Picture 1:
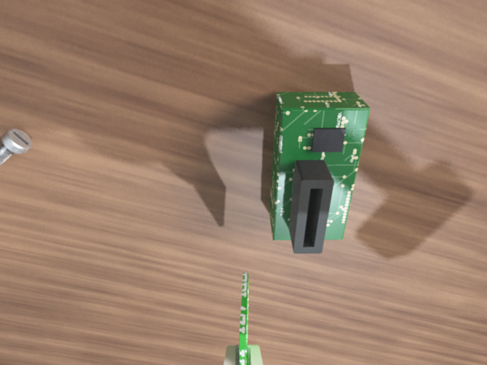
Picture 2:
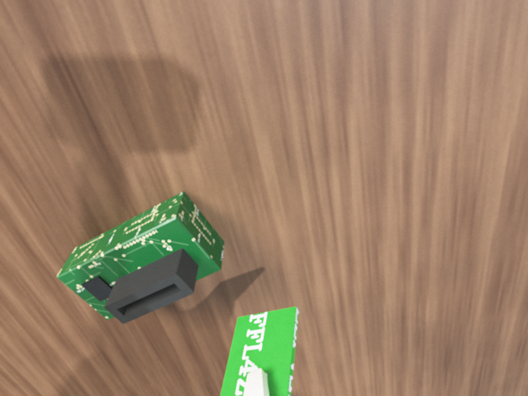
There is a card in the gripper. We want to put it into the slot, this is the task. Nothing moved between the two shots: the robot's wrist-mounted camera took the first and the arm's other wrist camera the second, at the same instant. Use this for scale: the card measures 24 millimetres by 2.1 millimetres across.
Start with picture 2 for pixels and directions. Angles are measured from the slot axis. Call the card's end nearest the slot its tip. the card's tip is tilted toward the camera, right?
yes

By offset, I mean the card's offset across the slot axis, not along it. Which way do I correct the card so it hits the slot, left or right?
left

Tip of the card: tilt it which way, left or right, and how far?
8° to the left

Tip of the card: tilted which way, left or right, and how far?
8° to the right
